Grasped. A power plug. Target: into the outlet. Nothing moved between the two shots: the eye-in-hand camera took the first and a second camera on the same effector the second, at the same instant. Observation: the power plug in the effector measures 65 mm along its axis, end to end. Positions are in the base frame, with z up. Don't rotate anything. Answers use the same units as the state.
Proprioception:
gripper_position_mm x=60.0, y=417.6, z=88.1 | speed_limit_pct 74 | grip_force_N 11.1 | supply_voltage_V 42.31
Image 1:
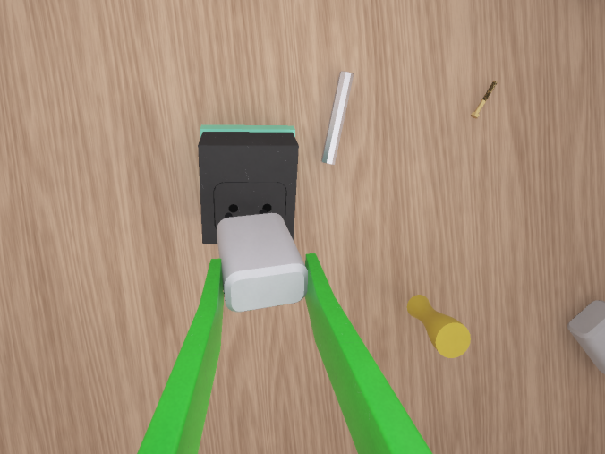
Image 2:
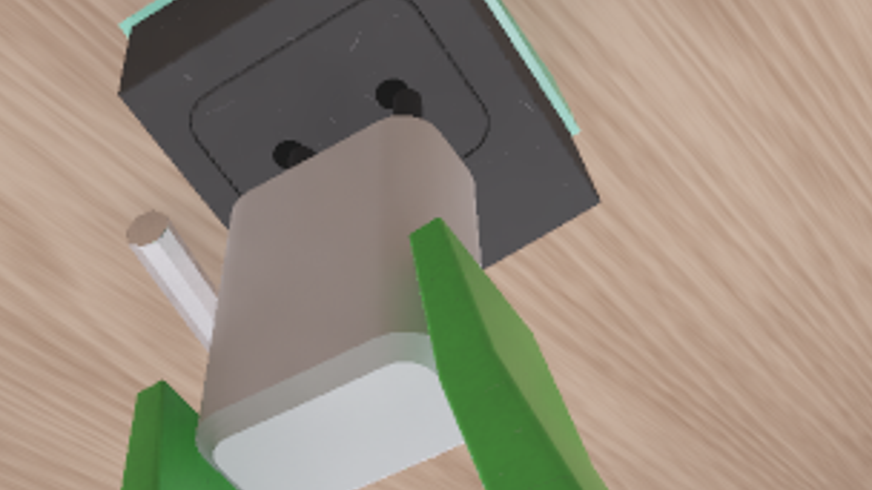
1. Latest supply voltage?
42.31 V
